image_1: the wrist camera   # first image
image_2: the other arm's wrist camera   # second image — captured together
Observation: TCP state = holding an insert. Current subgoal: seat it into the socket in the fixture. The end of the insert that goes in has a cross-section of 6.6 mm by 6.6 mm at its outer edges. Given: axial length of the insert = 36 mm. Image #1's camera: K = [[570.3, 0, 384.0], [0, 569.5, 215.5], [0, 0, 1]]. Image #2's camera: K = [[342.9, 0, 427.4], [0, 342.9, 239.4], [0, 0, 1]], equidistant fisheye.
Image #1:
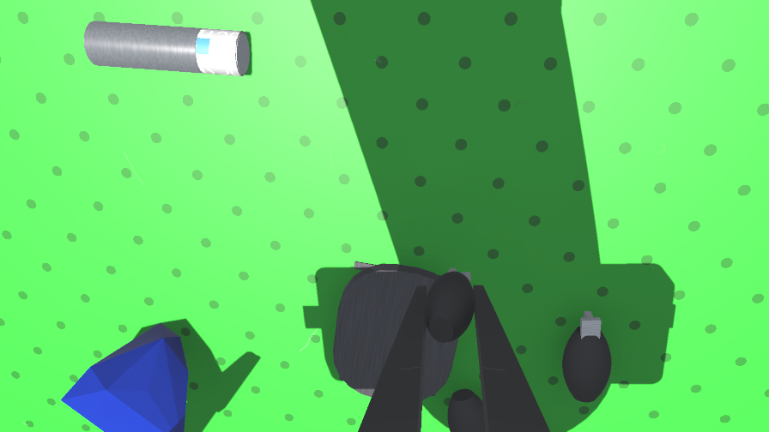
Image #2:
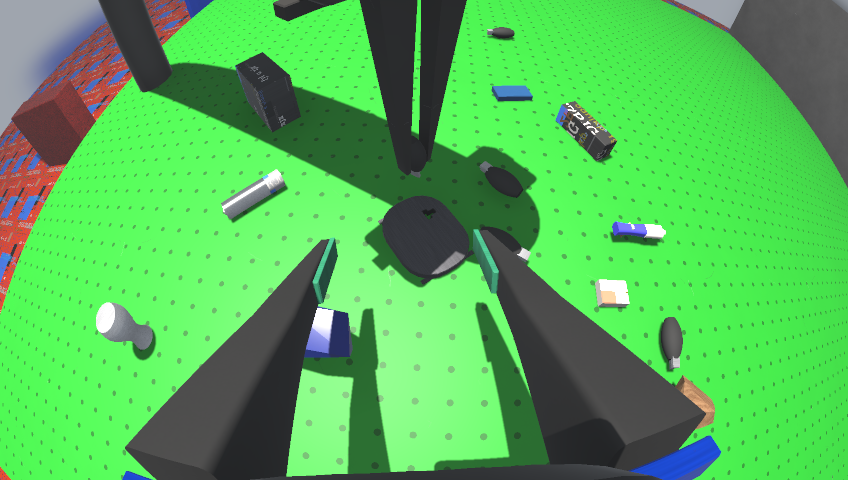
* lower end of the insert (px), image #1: (461, 275)
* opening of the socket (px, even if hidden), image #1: (429, 320)
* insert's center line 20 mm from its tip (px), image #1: (450, 303)
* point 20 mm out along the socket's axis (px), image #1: (427, 351)
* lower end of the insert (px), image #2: (417, 172)
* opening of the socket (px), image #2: (430, 212)
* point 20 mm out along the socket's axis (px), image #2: (431, 194)
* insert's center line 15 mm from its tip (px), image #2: (414, 160)
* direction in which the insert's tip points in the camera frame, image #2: [0.11, 0.39, 0.91]
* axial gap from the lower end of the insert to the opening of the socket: 10.6 mm
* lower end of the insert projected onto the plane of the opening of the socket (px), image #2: (417, 182)
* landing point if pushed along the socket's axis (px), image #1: (460, 262)
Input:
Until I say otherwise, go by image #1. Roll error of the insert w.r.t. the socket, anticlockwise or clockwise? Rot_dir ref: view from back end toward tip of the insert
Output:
anticlockwise
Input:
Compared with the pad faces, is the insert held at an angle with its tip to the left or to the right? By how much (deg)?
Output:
11° right
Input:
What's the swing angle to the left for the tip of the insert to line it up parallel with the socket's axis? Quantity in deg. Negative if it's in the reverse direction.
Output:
11
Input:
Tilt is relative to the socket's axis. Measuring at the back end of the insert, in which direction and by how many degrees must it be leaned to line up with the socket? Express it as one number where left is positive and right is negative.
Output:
-11°
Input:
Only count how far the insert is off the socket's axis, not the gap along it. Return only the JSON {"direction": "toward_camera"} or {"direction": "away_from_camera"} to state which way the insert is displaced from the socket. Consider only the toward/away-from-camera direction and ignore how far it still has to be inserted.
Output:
{"direction": "toward_camera"}
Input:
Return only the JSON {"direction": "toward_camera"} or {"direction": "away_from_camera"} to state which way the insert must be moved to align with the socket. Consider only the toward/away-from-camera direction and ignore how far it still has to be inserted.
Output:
{"direction": "away_from_camera"}
